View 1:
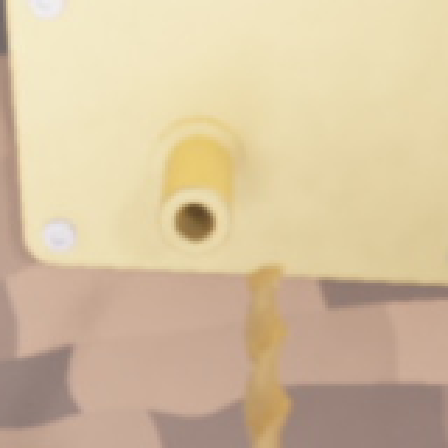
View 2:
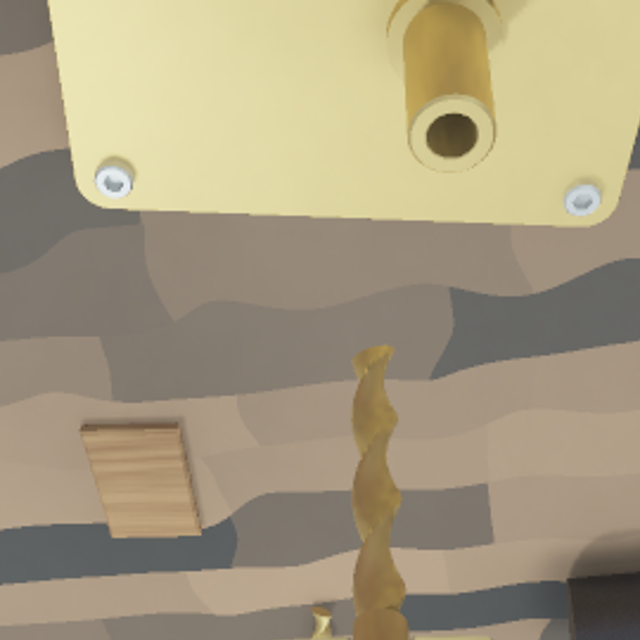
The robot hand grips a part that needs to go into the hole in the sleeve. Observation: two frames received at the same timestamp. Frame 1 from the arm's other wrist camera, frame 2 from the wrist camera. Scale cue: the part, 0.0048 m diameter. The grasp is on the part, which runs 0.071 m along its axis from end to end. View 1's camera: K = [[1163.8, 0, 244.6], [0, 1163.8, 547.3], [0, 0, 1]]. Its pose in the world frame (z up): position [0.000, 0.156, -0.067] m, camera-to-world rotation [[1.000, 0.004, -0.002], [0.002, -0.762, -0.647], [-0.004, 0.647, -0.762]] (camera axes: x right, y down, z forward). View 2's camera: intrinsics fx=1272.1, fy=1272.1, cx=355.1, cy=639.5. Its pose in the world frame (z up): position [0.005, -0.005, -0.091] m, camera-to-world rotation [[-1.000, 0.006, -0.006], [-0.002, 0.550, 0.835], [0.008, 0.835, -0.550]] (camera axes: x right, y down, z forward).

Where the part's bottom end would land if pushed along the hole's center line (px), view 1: [263, 175]
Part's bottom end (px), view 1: [265, 273]
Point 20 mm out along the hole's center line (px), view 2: [461, 252]
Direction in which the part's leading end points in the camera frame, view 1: [0.00, -0.75, 0.66]
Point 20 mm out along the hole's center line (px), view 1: [188, 291]

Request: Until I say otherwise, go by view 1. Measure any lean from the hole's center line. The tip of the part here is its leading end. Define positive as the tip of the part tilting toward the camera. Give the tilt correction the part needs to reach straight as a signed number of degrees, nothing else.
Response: -8

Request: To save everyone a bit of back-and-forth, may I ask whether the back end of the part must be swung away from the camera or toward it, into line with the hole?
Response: Toward
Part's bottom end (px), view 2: [373, 355]
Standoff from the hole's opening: 28.3 mm
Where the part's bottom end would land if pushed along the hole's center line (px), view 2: [369, 187]

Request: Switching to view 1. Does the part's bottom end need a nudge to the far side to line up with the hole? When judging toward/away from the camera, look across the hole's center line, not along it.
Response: Yes

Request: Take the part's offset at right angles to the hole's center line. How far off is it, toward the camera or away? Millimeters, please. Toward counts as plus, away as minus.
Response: +7.2 mm
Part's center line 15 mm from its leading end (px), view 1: [266, 356]
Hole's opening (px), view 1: [194, 222]
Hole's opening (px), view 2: [452, 136]

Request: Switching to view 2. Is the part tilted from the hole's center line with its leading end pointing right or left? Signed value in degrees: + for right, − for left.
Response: -1
